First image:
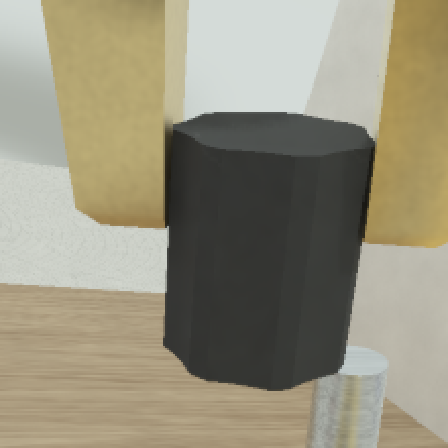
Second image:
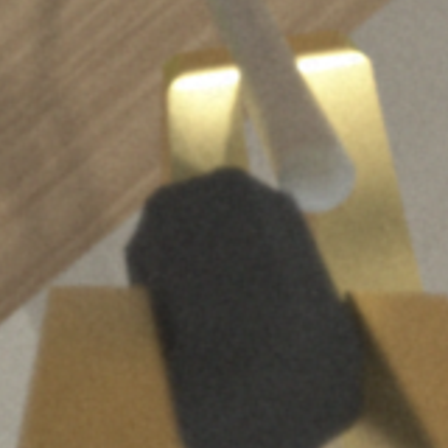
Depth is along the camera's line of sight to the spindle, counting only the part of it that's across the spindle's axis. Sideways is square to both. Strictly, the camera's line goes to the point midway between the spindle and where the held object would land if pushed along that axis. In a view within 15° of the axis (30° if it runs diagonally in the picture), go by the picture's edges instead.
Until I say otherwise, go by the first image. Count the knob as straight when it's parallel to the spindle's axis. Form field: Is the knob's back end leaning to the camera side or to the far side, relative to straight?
The back end leans 1.8° to the camera side.
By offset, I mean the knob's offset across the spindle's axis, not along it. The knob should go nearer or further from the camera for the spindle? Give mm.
Further, 4.9 mm.
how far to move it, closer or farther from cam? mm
farther, 4.9 mm
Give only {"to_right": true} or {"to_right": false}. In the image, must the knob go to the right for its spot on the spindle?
{"to_right": true}
